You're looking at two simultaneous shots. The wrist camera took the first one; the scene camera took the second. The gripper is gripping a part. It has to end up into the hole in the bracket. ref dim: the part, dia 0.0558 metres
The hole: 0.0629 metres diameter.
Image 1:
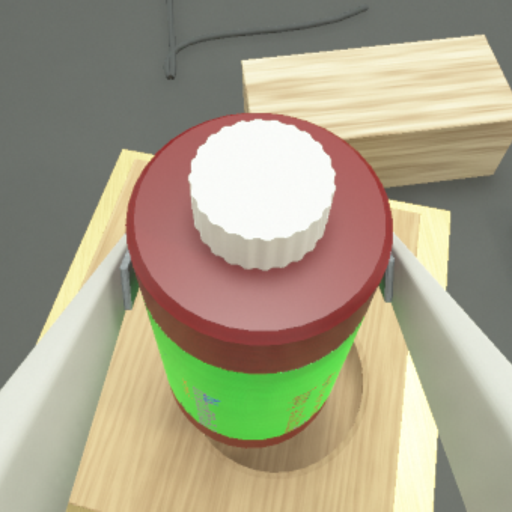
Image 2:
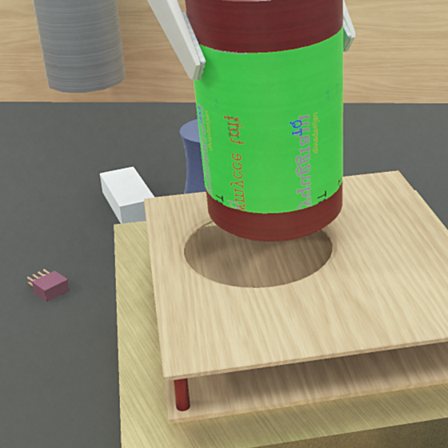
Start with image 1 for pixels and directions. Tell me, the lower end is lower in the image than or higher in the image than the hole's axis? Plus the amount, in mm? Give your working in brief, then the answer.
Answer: Lower end at x=251, y=358, hole at x=274, y=372
Gap along the axis ≈ 16.1 mm
Pushed straight in, it lands at x=252, y=371
Its miss has a component of 1.9 px toward the top of the picture
Scale that way ≈ 2.9 px/mm
Offset = 1.9 / 2.9 = 0.7 mm
Final answer: Higher, 0.7 mm
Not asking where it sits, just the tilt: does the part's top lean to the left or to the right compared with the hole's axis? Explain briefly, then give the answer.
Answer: Lower end at x=251, y=358
50 mm back along its center line: x=254, y=297
If it were straight, that would be at x=246, y=305
The difference has a component of 8.6 px to the right
At about 3.74 px/mm, that's 8.6 / 3.74 = 2.3 mm
Its top leans asin(2.3 / 50) = 3° that way, so its lower end points to the left
Final answer: Right
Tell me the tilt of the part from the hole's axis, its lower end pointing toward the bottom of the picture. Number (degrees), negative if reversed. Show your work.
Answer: Lower end at x=251, y=358
50 mm back along its center line: x=254, y=297
If it were straight, that would be at x=246, y=305
The difference has a component of 7.2 px toward the top of the picture
At about 3.62 px/mm, that's 7.2 / 3.62 = 2.0 mm
Its top leans asin(2.0 / 50) = 2° that way, so its lower end points toward the bottom of the picture
Final answer: 2
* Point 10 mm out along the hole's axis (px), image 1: x=274, y=365
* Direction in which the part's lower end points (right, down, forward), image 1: [-0.03, 0.60, 0.80]
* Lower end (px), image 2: x=275, y=207
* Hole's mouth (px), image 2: x=258, y=244
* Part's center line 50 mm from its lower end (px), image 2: x=269, y=94
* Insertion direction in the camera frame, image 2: [0.04, 0.87, 0.50]
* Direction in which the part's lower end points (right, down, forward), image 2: [0.06, 0.84, 0.55]
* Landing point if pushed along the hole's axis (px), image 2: x=275, y=240
